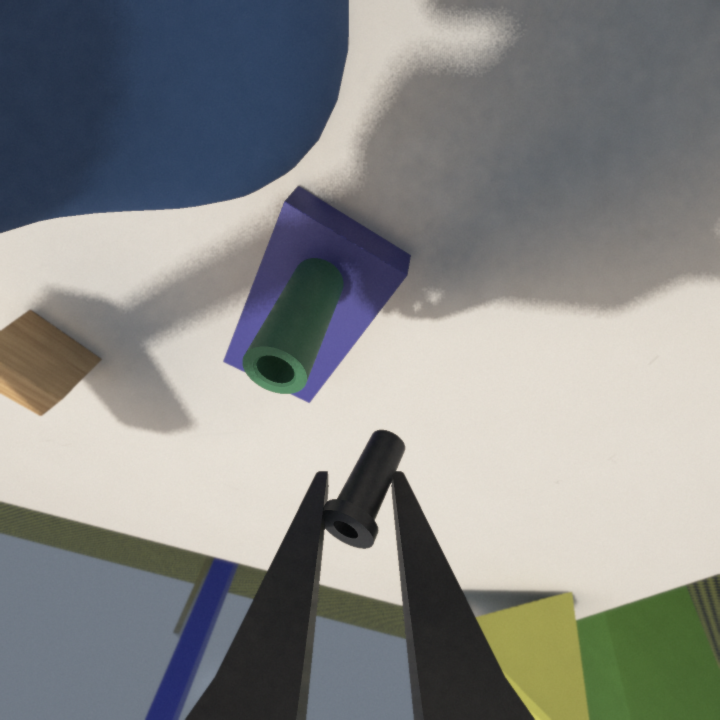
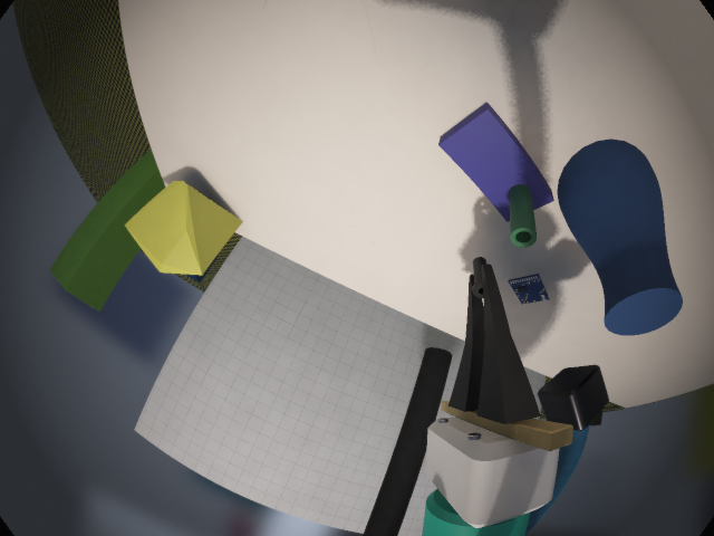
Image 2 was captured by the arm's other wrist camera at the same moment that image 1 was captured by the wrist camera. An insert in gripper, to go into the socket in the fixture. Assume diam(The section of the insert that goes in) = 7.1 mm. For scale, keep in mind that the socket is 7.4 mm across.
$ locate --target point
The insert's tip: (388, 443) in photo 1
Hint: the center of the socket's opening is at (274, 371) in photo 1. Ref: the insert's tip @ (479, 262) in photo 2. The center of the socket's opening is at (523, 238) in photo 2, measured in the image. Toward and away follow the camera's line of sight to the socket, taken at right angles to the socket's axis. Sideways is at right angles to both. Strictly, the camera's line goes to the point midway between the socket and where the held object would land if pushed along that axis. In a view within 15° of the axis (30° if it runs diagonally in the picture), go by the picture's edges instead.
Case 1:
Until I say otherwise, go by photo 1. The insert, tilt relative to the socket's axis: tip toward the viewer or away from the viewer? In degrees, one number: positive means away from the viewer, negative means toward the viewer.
2

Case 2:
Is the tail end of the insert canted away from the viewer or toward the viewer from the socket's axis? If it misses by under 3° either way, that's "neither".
neither
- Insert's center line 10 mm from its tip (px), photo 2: (481, 276)
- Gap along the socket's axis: 4 mm

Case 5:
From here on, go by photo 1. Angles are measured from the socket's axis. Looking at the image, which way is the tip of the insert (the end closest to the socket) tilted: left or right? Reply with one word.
right

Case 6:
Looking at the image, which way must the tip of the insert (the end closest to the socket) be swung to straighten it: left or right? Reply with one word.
left
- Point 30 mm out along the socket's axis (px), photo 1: (195, 533)

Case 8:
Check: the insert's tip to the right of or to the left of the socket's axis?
Right
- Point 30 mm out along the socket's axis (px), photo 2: (523, 295)
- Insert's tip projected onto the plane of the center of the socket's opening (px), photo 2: (480, 256)

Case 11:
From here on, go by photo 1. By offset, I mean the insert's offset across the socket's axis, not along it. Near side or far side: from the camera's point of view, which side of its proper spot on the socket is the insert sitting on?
Far side
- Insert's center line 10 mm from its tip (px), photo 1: (367, 484)
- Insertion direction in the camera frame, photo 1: [0.18, -0.68, 0.71]
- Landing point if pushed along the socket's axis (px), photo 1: (390, 425)
